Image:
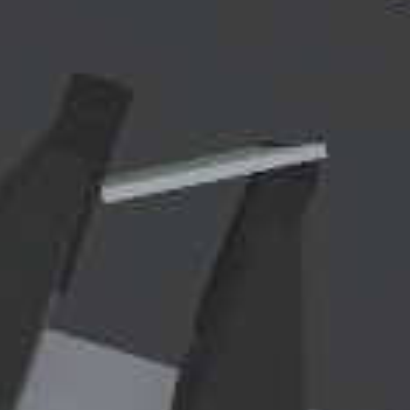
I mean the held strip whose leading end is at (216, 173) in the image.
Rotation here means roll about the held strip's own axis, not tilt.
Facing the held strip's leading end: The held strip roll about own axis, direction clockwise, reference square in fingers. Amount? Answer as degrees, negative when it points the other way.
-31
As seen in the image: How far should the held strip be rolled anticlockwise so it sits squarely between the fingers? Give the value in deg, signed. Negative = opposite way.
-31
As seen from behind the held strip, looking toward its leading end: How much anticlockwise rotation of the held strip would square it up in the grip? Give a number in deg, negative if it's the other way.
+31
